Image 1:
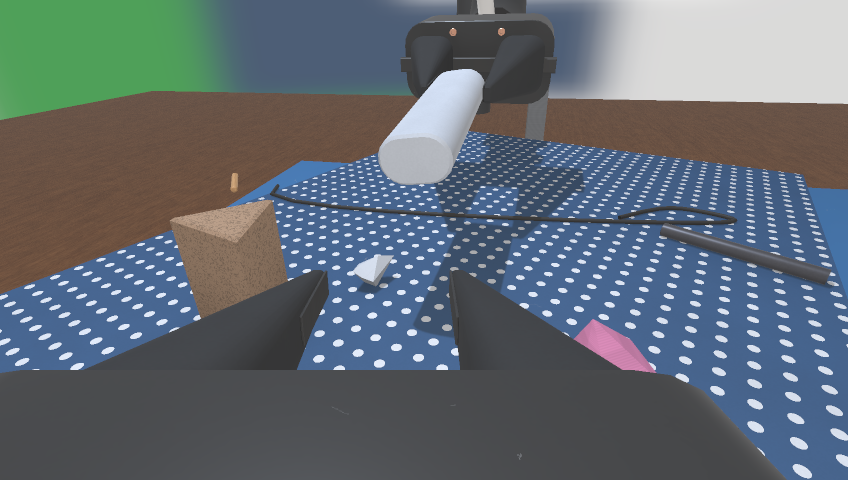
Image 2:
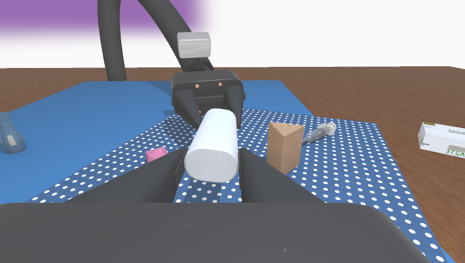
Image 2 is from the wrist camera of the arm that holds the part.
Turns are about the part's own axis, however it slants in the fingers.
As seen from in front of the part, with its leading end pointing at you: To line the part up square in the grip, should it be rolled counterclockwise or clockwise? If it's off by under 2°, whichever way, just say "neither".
clockwise

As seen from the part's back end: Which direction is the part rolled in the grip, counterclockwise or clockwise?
clockwise
